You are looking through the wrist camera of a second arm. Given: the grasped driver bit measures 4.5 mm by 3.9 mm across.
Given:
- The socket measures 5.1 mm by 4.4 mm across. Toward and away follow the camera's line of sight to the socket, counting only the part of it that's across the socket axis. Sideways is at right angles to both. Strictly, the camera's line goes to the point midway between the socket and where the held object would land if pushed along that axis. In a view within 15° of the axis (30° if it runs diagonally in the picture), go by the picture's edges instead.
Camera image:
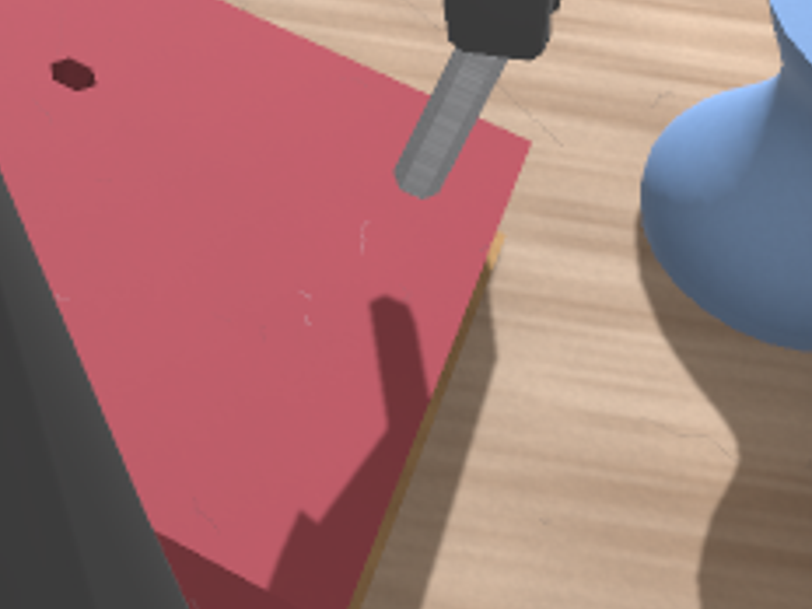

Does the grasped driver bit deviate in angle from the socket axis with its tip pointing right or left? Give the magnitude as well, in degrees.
1.1° left

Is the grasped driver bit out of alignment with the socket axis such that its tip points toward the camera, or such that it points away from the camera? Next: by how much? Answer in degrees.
0.8° toward

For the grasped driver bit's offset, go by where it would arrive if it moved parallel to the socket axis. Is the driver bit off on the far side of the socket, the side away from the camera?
No

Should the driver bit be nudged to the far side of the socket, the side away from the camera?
Yes

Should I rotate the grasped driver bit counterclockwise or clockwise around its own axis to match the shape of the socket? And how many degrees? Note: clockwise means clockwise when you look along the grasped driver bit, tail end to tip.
Hard to tell from this view: probably between 12.0° clockwise and 18.0° counterclockwise. A closer look or another angle would help.

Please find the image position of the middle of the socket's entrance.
[73, 74]

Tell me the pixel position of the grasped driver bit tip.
[414, 184]

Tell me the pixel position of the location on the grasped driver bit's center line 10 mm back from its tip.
[455, 104]

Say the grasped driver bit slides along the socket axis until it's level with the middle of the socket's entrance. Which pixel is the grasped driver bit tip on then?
[383, 249]
